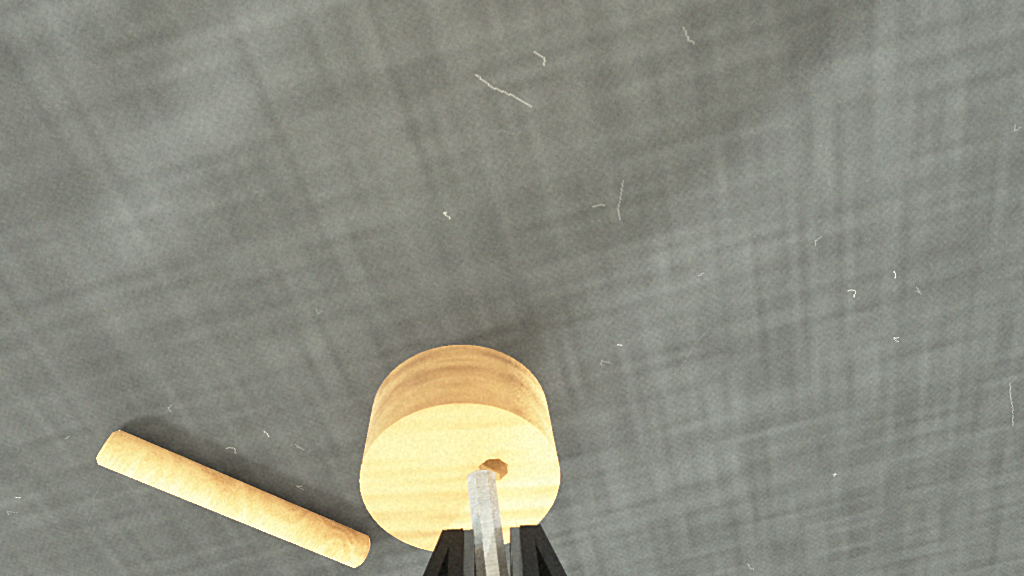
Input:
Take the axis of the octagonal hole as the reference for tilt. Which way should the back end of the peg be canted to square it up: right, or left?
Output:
It should be canted left.

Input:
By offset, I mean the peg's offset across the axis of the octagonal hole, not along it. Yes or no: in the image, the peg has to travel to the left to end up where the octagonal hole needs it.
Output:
No

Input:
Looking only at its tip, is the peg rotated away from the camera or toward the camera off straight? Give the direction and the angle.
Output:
Toward the camera, 21°

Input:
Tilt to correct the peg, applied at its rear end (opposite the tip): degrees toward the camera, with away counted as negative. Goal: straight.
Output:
21°

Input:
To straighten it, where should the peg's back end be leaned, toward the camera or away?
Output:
It should be leaned toward the camera.

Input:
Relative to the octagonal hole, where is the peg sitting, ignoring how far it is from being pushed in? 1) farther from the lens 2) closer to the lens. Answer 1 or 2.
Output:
2

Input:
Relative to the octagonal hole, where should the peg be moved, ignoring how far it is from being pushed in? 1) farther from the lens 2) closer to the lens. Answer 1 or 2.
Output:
1

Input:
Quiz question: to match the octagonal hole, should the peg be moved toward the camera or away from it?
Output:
Away from it
